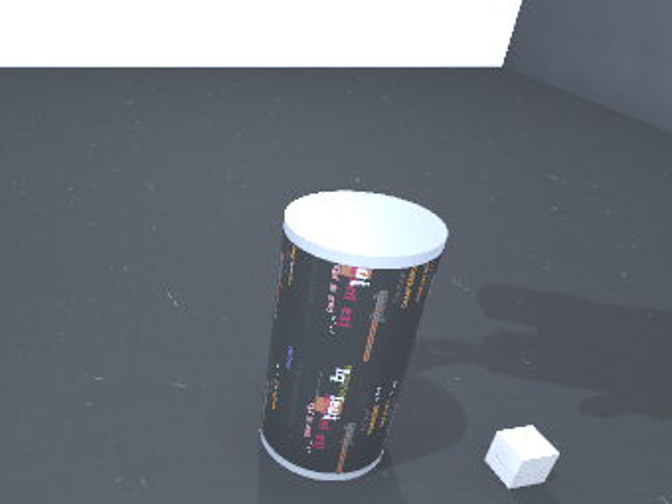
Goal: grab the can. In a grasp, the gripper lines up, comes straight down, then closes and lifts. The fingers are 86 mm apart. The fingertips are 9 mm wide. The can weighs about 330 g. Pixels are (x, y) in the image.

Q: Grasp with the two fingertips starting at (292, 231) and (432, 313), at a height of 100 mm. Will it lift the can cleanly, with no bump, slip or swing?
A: Yes.
